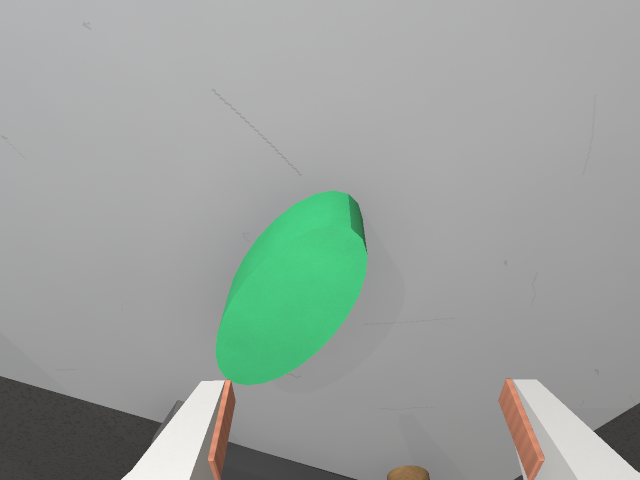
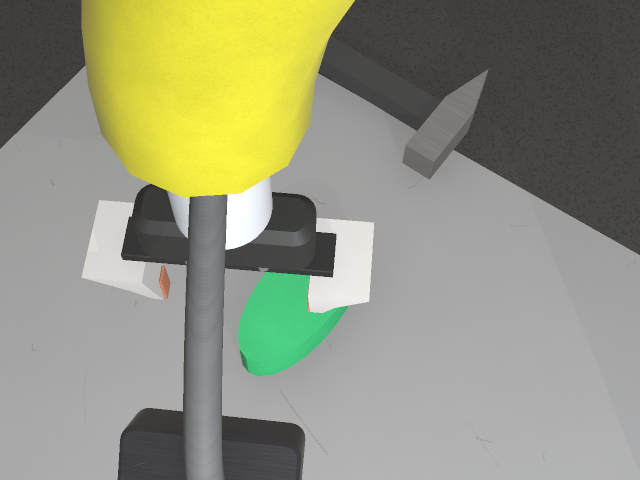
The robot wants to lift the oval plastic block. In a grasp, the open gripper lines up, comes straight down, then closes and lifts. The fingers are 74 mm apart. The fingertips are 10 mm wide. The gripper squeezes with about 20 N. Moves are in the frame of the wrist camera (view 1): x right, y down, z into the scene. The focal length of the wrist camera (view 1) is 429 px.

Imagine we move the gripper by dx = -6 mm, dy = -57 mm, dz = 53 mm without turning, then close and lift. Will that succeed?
No.

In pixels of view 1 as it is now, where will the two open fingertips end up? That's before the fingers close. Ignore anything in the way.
(246, 201) and (431, 199)
